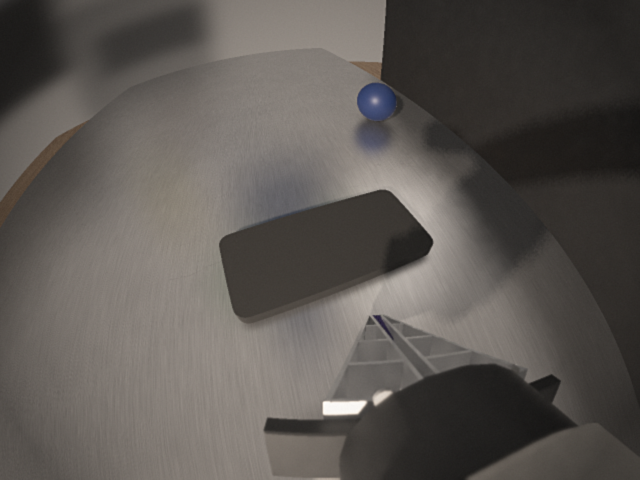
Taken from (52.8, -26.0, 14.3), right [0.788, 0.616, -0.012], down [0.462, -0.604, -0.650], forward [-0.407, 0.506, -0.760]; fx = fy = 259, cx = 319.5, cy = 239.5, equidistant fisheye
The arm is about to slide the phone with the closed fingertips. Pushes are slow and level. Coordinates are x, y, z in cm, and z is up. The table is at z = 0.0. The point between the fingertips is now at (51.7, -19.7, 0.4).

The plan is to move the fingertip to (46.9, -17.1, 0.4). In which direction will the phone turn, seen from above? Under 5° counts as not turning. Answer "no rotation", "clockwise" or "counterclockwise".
no rotation
